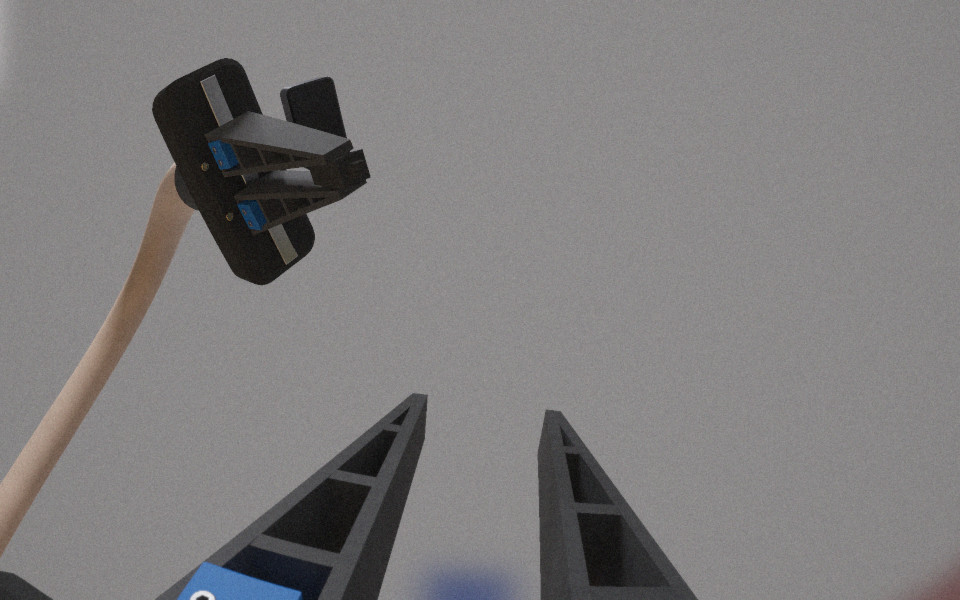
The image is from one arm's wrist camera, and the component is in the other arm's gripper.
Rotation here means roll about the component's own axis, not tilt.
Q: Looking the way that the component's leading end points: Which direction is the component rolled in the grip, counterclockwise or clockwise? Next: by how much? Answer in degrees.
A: 7° counterclockwise
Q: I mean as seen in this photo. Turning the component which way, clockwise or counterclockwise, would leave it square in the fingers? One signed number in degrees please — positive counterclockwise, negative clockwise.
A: 7
